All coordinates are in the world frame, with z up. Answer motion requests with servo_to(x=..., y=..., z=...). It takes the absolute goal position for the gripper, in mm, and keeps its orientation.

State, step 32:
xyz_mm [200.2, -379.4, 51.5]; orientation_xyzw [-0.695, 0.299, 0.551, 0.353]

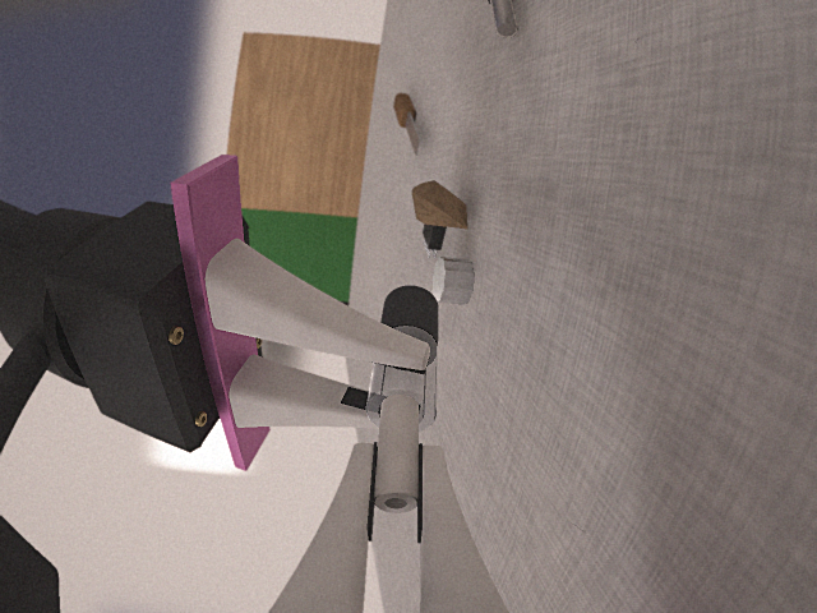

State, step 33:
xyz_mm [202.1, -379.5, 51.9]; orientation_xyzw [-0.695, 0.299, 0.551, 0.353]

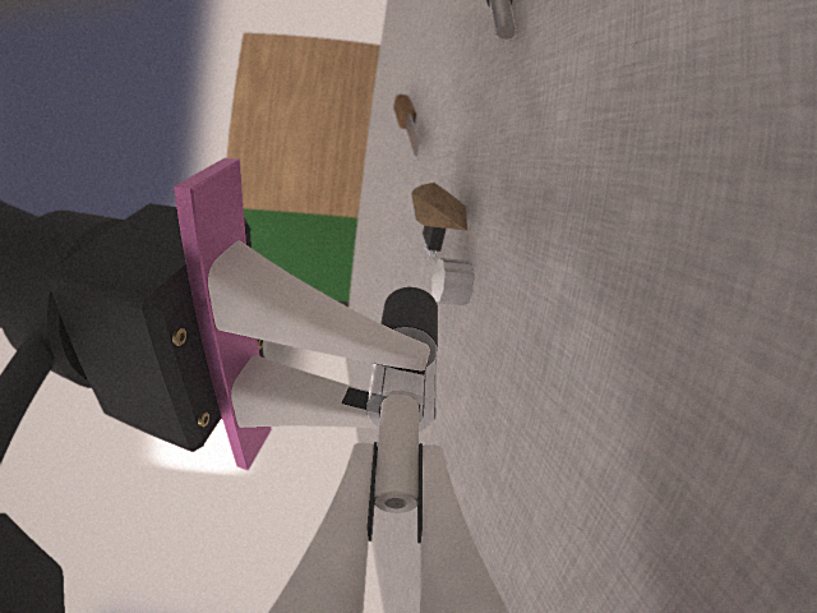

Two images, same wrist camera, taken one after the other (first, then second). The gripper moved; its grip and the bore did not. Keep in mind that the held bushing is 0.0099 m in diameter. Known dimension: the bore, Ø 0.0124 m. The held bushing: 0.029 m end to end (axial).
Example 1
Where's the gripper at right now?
[202.1, -379.5, 51.9]
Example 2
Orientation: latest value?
[-0.695, 0.299, 0.551, 0.353]
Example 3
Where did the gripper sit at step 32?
[200.2, -379.4, 51.5]
